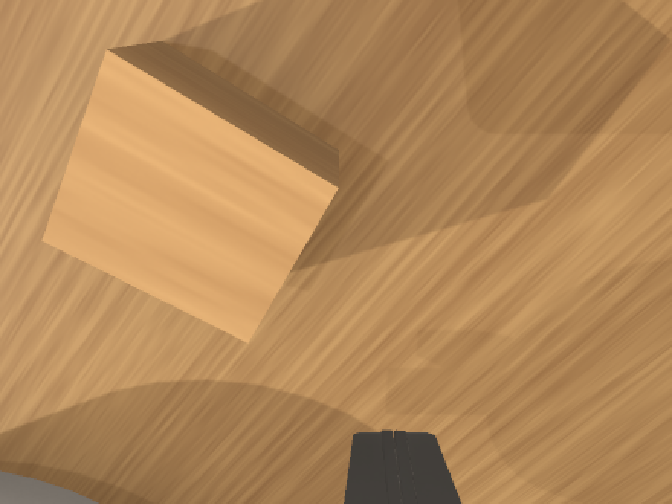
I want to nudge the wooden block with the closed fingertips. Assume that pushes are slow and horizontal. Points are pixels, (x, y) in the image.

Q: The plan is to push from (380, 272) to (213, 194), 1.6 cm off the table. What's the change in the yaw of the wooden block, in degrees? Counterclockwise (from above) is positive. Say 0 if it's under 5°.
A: 0
